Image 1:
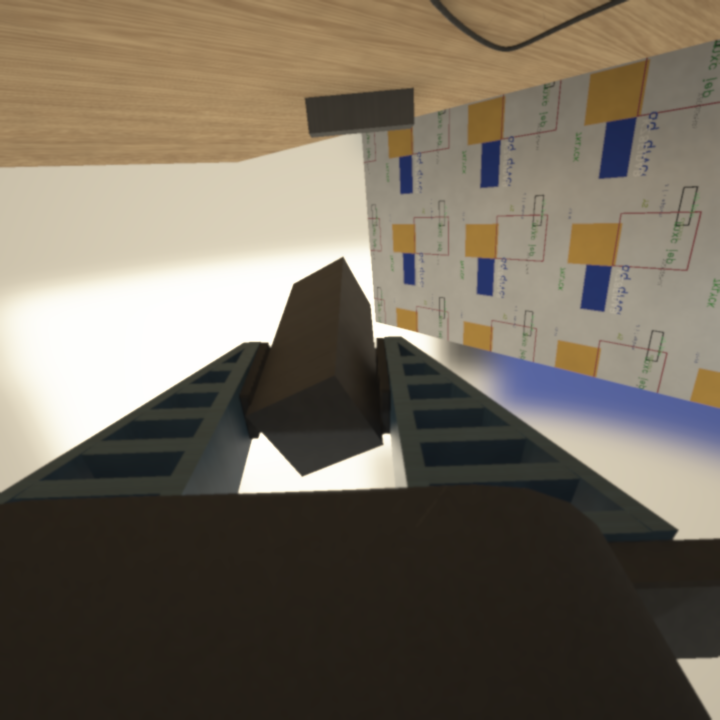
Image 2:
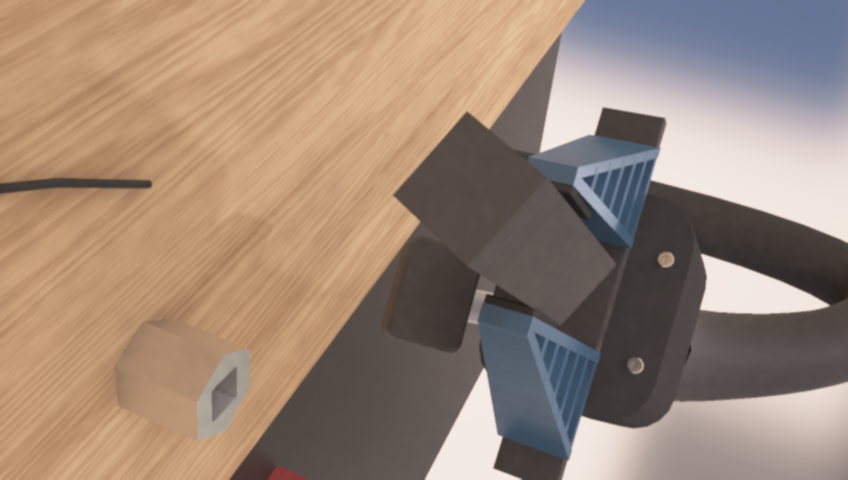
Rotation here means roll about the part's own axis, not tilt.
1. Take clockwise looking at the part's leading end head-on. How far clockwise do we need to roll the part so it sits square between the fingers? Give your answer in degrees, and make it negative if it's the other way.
-26

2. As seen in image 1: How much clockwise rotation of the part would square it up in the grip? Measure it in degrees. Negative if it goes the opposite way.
26

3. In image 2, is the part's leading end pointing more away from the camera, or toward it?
Toward
